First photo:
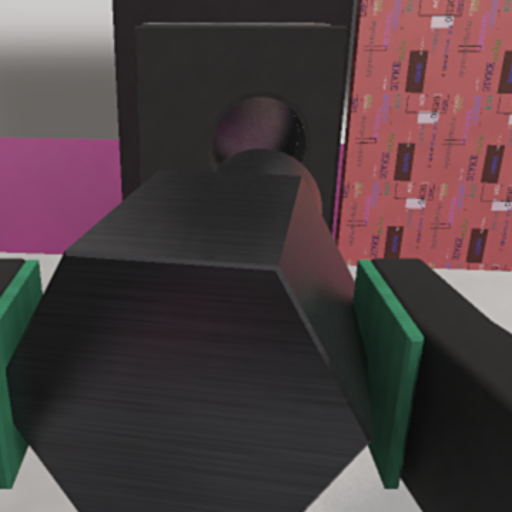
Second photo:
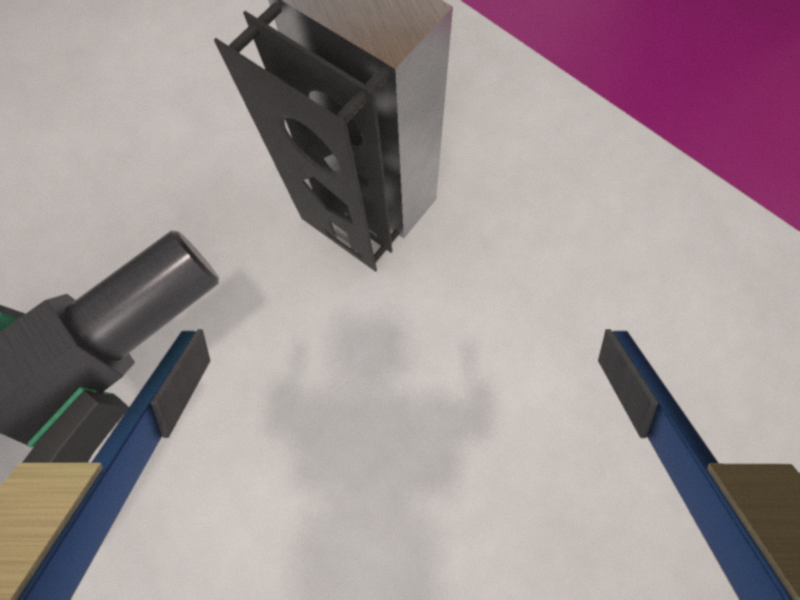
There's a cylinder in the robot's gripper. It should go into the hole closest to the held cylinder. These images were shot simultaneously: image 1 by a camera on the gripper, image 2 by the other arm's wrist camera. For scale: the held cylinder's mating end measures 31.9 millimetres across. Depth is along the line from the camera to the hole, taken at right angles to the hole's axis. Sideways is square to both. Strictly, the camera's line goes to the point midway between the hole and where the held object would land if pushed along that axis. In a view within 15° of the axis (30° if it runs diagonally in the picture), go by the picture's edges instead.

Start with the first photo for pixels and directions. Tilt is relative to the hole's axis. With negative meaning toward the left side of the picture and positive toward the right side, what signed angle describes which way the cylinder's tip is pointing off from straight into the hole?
+12°
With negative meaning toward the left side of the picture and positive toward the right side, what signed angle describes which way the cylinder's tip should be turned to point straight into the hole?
-12°
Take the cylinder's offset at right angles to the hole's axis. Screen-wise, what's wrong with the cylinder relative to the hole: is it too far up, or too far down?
It's too far down on the screen.
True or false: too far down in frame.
True
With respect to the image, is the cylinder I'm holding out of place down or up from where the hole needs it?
down
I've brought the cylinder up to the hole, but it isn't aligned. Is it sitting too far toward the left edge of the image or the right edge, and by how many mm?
The left edge, 5.8 mm
